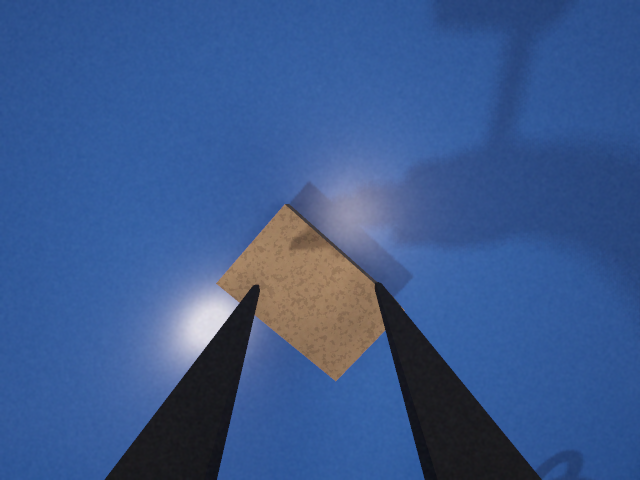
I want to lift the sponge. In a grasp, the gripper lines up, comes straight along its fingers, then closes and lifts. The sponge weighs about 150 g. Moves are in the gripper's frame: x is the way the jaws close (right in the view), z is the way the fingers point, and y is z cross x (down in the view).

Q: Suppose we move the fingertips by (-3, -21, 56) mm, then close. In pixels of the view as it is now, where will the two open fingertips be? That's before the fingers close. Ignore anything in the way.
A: (265, 203) and (357, 201)

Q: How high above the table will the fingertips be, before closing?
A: 17 mm

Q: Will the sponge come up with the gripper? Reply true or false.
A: false
